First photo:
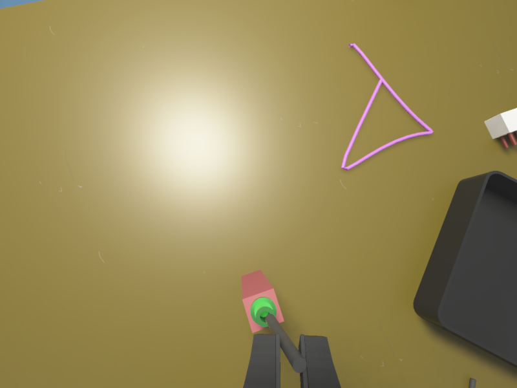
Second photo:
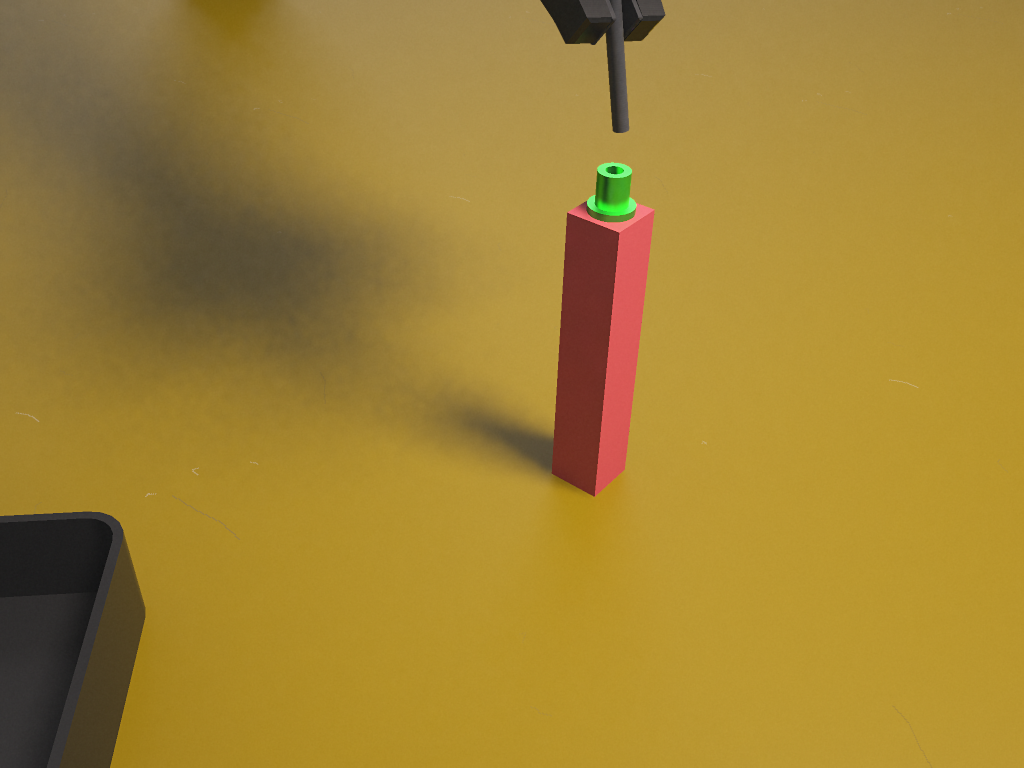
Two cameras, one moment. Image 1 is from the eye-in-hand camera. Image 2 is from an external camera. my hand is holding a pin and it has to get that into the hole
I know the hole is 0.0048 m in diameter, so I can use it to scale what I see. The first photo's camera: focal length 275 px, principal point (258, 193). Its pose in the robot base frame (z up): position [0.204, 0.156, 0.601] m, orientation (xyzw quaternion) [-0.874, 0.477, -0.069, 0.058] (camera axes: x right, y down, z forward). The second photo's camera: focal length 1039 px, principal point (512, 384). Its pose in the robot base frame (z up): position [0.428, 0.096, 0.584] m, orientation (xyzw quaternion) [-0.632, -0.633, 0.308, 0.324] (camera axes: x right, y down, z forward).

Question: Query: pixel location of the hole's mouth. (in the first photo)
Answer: (265, 316)

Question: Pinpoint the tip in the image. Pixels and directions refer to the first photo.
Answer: (270, 318)

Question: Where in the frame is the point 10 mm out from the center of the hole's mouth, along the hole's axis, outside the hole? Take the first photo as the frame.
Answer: (267, 323)

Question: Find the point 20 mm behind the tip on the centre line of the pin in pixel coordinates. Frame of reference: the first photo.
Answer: (283, 339)

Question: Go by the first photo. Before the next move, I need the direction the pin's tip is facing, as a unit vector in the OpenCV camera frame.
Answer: [-0.19, 0.09, 0.98]

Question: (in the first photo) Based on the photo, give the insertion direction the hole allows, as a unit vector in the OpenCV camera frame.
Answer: [-0.07, 0.17, 0.98]

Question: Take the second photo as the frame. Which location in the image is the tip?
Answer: (620, 129)

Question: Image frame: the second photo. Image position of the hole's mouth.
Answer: (614, 170)

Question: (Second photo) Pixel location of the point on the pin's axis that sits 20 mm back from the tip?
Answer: (615, 50)

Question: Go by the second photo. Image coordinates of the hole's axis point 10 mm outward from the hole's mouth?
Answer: (617, 133)

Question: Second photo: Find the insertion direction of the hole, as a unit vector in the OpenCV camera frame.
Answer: [-0.02, 0.80, 0.60]

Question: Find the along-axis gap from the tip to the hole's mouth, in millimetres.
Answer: 12.1 mm

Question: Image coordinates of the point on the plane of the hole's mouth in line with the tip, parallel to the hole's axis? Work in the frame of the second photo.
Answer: (617, 174)

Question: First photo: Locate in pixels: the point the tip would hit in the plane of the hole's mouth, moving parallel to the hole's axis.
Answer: (267, 311)

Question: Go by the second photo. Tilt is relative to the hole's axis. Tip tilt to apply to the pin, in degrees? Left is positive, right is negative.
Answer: +8°

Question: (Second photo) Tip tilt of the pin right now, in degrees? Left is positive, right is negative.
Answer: -8°

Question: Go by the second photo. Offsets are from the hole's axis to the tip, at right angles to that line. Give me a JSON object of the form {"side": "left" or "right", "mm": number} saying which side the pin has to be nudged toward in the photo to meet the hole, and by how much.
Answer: {"side": "left", "mm": 0.7}

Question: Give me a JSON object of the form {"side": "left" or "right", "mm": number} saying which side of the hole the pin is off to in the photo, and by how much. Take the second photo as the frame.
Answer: {"side": "right", "mm": 0.7}

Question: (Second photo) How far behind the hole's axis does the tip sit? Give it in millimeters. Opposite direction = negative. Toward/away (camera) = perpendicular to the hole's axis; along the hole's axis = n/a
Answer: -2.3

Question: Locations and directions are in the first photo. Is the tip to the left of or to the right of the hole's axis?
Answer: right
